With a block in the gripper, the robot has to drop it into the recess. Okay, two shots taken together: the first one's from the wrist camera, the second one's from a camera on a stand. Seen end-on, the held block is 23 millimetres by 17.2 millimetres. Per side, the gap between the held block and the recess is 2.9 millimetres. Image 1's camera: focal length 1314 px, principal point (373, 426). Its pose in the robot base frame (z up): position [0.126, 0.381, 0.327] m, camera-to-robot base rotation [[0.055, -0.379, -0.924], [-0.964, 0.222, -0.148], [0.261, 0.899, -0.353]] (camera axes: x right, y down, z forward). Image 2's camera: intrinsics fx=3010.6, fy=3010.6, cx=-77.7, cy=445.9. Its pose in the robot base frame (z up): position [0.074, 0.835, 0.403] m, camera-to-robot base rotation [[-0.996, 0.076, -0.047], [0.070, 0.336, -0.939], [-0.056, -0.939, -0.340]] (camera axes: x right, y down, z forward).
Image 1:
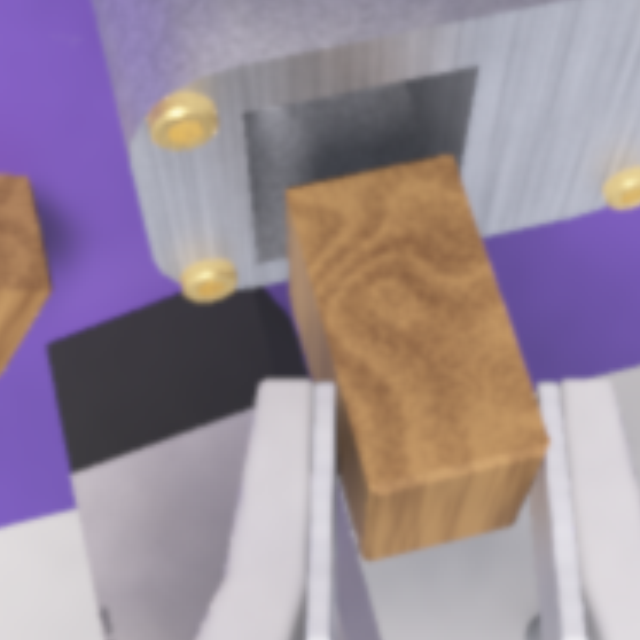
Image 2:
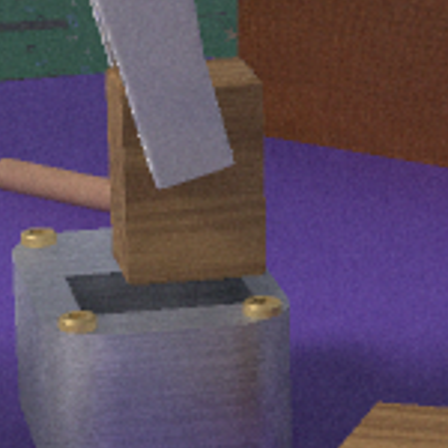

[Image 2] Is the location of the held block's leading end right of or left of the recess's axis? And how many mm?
Right, 5.0 mm
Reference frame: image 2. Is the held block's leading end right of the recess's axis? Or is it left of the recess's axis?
Right
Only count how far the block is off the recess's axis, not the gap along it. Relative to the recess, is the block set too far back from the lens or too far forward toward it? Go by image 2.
Too far back from the lens, 0.6 mm.
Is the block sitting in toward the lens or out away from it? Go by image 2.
out
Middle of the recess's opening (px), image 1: (358, 173)
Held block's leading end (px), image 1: (364, 226)
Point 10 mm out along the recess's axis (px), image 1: (383, 255)
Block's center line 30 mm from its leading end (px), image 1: (442, 482)
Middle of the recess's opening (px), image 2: (158, 288)
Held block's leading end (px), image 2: (188, 267)
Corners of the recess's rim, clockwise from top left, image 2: (64, 276), (231, 262), (257, 302), (82, 316)
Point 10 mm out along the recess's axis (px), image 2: (157, 231)
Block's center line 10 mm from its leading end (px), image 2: (186, 209)
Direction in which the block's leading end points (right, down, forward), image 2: [0.06, 0.94, 0.34]
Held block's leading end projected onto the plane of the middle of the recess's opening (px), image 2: (188, 286)
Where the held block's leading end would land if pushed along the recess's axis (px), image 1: (356, 199)
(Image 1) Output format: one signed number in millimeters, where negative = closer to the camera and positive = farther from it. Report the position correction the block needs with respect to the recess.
-4.9
